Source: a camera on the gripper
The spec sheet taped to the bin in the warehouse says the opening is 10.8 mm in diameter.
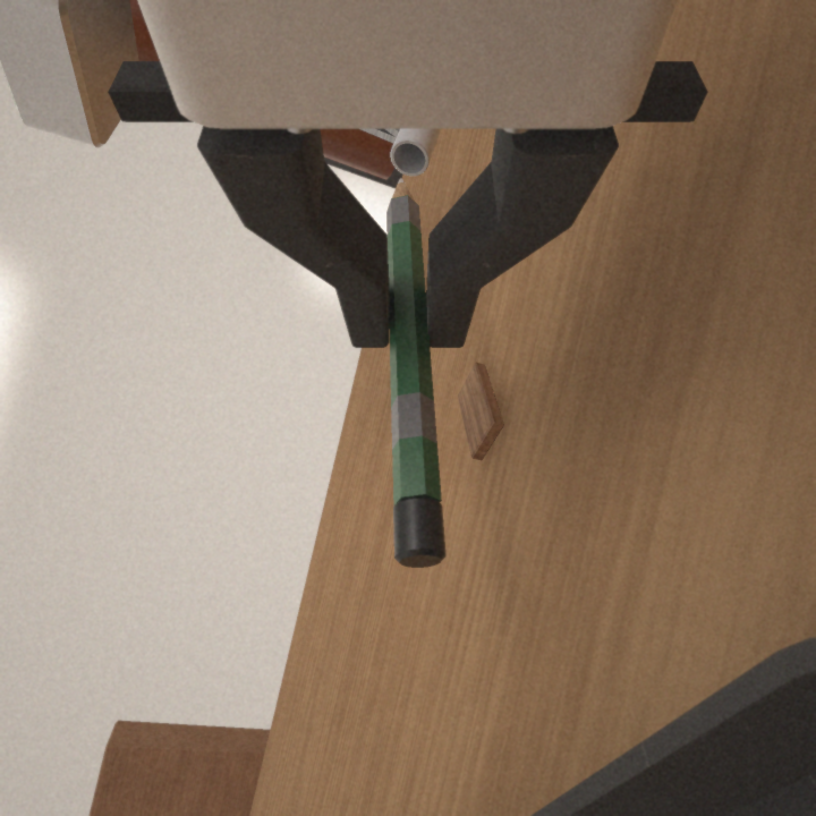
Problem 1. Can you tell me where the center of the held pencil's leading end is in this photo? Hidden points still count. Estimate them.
(401, 179)
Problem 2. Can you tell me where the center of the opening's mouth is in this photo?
(409, 158)
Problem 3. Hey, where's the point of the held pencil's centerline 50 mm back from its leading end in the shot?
(406, 293)
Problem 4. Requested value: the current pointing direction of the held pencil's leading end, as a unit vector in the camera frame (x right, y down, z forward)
[-0.04, -0.84, 0.53]
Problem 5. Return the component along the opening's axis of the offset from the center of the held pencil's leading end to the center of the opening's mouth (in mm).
11.4 mm
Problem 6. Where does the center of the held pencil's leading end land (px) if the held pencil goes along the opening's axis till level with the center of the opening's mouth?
(409, 158)
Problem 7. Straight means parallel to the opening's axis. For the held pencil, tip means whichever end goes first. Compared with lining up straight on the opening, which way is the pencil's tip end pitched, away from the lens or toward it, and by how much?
Away from the lens, 6°
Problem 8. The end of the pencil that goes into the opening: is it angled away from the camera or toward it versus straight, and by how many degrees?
Away from the camera, 6°
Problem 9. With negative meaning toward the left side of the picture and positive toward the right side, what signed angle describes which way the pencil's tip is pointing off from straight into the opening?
-15°
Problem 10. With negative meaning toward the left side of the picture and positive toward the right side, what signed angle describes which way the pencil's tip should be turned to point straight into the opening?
+15°
